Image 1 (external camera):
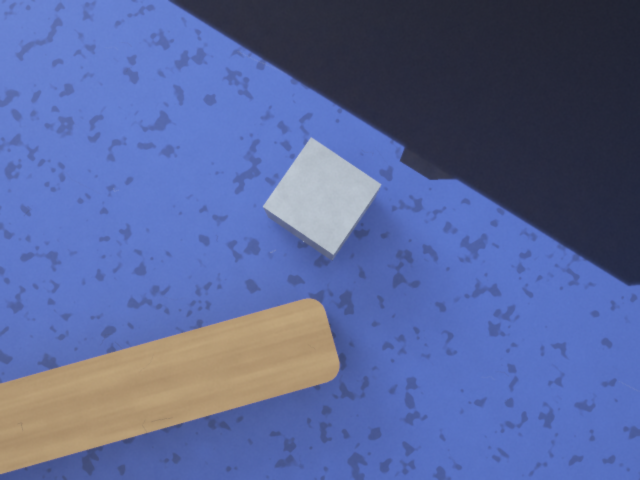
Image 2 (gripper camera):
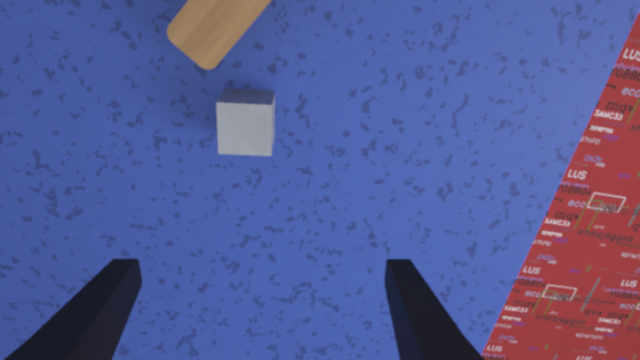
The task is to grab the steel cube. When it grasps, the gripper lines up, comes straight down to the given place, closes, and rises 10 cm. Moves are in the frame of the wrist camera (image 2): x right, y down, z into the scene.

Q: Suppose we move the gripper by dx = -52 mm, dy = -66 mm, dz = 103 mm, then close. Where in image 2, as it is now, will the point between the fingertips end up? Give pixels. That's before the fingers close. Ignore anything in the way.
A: (186, 100)

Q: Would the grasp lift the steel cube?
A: No
